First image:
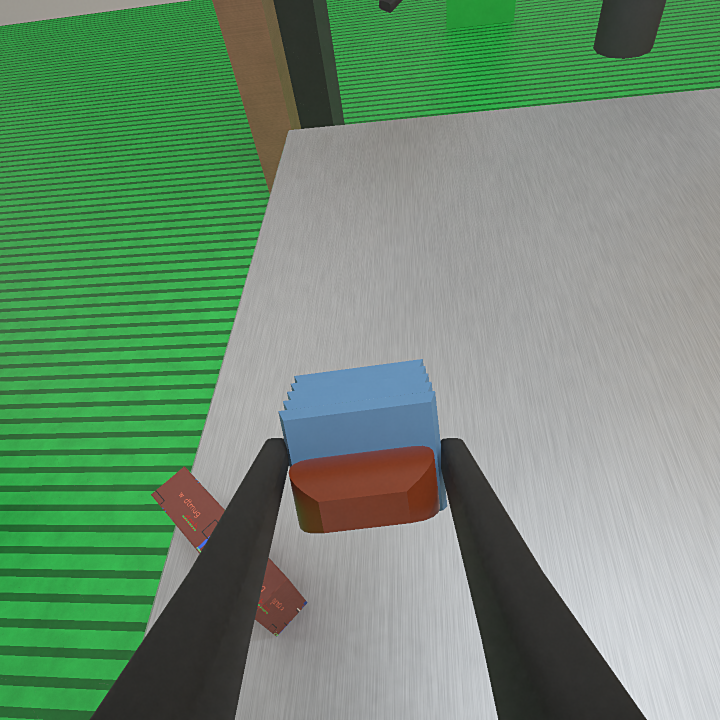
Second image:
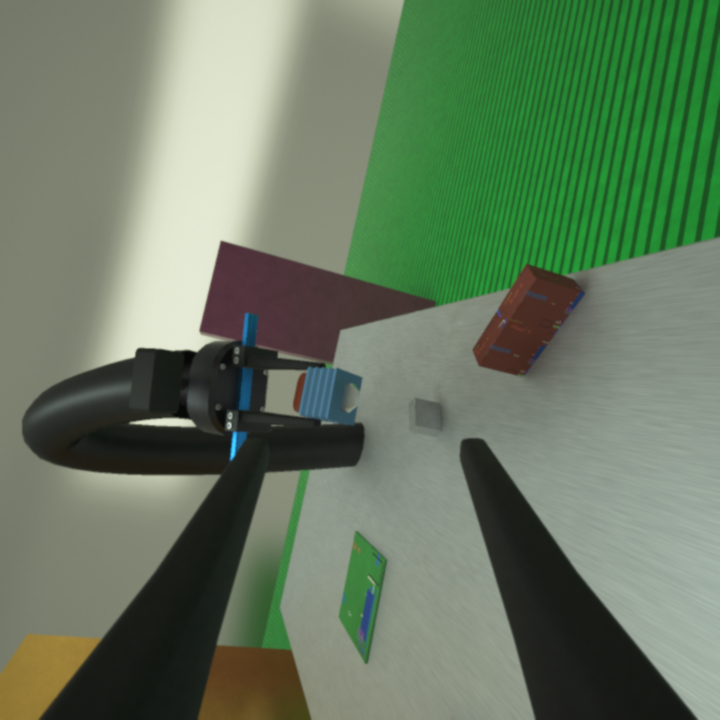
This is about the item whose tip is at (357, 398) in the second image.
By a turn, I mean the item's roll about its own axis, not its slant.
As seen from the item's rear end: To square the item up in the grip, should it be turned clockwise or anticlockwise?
Clockwise
